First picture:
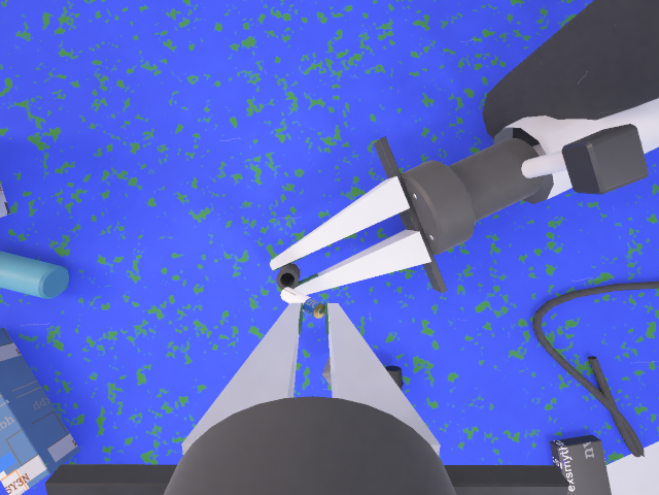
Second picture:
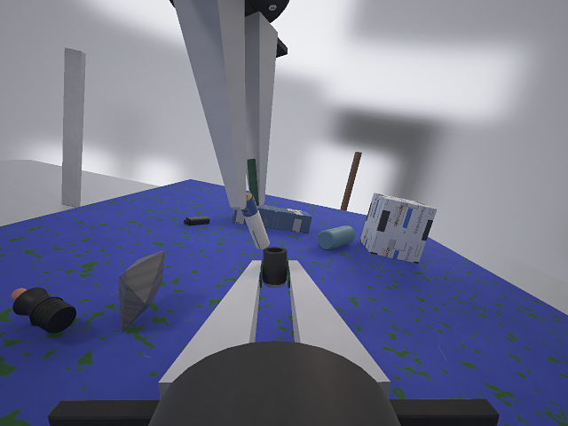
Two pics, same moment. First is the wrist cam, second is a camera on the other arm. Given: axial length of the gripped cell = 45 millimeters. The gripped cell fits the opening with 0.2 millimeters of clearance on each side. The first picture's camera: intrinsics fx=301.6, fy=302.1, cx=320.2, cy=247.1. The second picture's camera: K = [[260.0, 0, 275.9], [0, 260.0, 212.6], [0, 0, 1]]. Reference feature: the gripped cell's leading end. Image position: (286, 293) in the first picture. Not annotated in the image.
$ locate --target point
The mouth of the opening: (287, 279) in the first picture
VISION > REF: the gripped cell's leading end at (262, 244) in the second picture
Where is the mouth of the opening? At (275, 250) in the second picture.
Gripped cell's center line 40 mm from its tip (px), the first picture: (316, 309)
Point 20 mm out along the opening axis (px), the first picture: (284, 287)
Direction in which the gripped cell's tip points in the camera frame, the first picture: [-0.57, -0.12, 0.81]
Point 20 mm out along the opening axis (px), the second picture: (275, 222)
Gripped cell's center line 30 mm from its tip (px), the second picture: (251, 213)
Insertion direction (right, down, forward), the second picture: [-0.01, 0.99, 0.15]
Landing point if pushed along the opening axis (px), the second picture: (262, 248)
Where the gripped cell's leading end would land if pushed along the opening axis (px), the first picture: (287, 292)

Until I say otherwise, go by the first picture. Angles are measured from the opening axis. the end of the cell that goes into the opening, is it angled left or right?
left

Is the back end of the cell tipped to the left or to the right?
right

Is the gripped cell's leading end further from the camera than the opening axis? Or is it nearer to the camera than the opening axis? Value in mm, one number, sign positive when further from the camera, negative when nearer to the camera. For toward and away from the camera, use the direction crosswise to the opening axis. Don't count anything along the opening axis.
9.7

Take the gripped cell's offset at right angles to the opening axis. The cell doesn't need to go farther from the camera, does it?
No, it doesn't.

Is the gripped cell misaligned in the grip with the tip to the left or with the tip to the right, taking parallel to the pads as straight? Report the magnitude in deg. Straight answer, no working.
Left, 34 deg

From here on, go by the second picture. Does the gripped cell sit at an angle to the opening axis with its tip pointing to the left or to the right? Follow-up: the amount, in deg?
Right, 14 deg

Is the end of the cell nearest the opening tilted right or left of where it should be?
right

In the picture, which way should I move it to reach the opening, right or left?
right
